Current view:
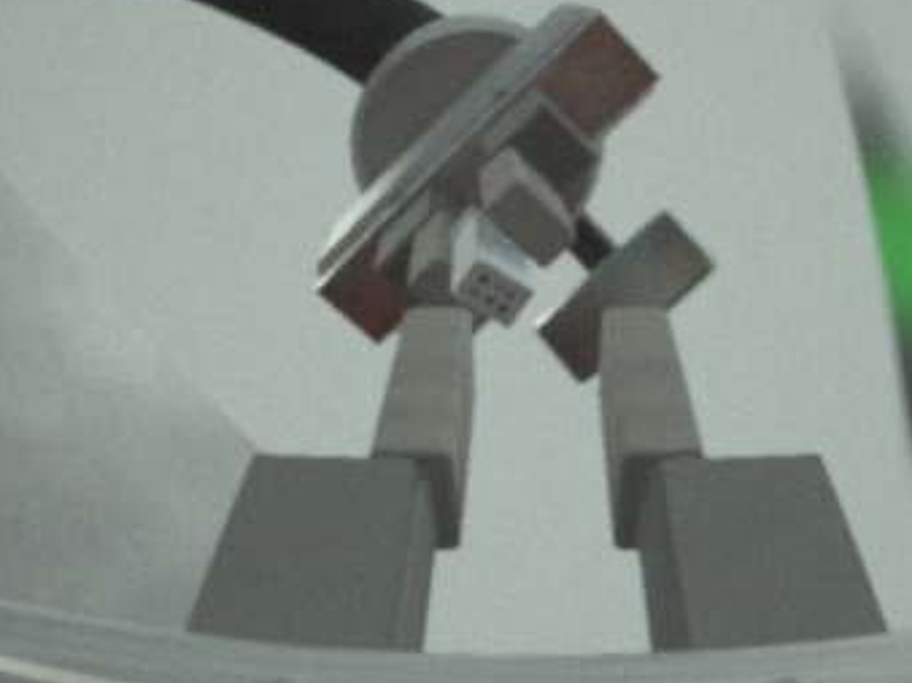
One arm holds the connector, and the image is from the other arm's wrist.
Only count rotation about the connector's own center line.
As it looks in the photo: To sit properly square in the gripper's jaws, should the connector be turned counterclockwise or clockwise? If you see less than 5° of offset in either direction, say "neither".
clockwise
